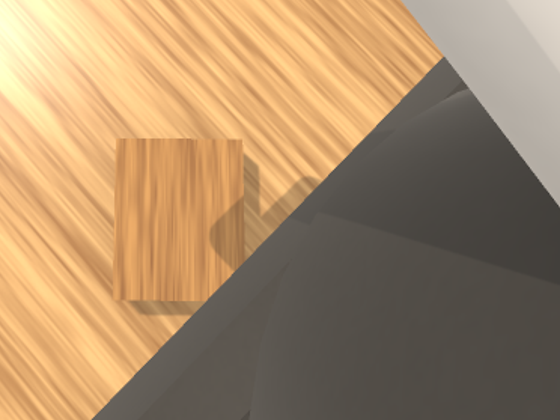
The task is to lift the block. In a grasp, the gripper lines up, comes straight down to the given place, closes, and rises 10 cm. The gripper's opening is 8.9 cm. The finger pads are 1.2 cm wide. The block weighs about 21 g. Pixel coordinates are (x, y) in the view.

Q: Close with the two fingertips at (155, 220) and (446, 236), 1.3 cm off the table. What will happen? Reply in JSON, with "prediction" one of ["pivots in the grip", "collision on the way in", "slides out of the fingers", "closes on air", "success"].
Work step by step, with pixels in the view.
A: Way in: a finger hits the block at (155, 204).
Answer: {"prediction": "collision on the way in"}
